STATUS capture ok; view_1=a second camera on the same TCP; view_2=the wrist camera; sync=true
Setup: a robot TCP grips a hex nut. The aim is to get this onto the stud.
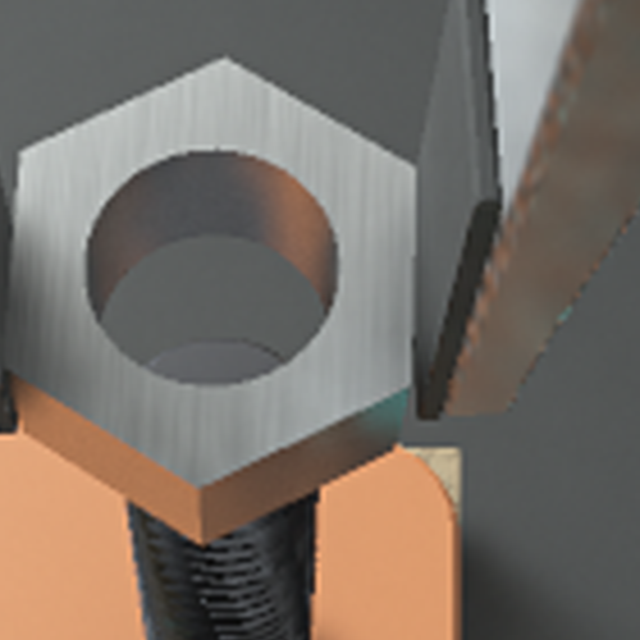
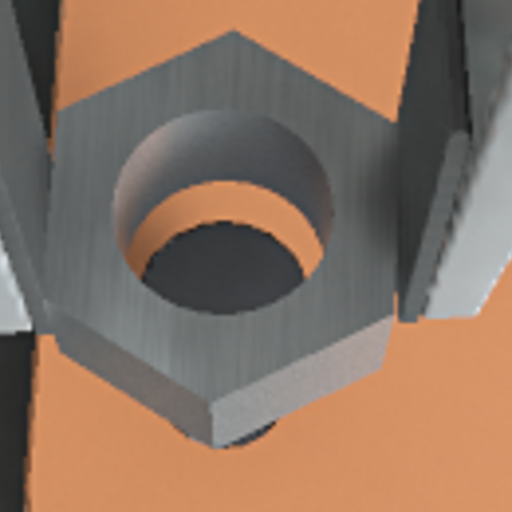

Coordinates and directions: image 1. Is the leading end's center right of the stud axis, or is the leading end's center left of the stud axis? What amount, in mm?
0 mm
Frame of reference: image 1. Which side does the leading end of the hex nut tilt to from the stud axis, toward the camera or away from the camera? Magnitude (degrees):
away, 9°
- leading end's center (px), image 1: [214, 342]
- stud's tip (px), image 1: [218, 423]
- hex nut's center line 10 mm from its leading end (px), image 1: [212, 287]
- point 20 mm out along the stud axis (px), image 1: [211, 286]
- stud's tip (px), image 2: [224, 304]
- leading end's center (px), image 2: [224, 274]
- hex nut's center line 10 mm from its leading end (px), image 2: [223, 228]
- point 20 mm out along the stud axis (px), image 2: [225, 256]
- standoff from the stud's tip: 13 mm
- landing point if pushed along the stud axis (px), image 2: [224, 303]
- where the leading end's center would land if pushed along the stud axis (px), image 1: [218, 424]
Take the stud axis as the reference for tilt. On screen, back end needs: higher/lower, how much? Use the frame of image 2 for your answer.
Lower, 9°
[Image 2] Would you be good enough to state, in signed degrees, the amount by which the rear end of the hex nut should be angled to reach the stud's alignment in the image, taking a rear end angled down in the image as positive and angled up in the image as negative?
+9°
